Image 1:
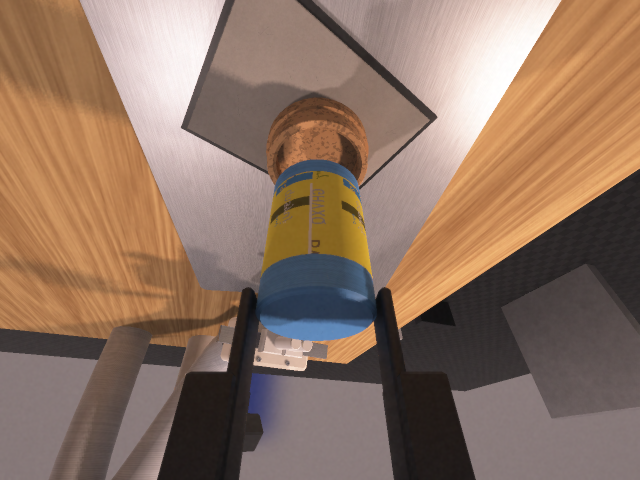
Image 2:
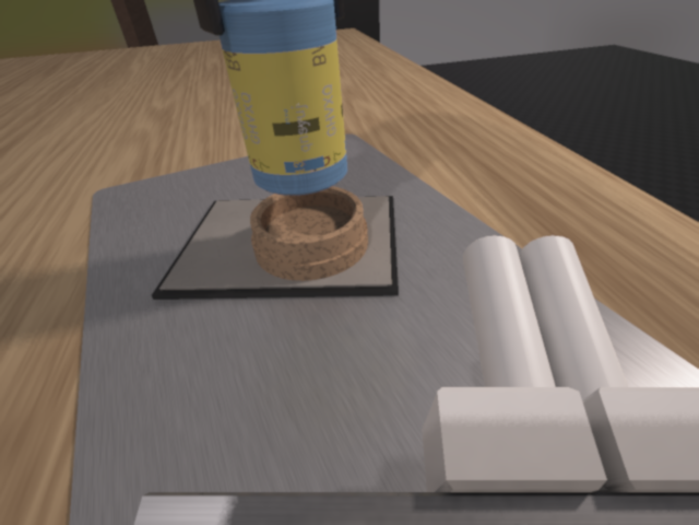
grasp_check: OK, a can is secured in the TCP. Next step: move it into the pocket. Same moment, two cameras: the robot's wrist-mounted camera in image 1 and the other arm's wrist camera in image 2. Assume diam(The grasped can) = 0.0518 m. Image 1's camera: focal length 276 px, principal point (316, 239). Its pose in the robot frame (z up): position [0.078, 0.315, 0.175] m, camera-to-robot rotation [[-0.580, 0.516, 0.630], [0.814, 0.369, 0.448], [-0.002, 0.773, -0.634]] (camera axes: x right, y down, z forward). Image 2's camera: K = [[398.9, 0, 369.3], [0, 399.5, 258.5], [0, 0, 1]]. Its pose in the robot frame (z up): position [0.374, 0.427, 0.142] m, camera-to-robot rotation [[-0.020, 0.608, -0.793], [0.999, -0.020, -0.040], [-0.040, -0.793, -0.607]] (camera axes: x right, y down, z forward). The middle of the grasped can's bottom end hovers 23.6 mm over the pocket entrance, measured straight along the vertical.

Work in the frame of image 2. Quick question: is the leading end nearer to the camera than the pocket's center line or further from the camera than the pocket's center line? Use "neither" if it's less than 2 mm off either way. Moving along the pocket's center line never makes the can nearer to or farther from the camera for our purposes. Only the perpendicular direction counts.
neither
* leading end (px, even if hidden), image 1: (316, 193)
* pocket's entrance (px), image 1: (317, 168)
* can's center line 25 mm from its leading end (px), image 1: (316, 223)
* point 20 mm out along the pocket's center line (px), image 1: (317, 188)
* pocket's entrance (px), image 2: (306, 210)
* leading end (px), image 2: (301, 174)
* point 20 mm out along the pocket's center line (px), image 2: (302, 179)
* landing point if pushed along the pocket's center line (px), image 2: (307, 211)
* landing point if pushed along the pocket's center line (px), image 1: (316, 170)
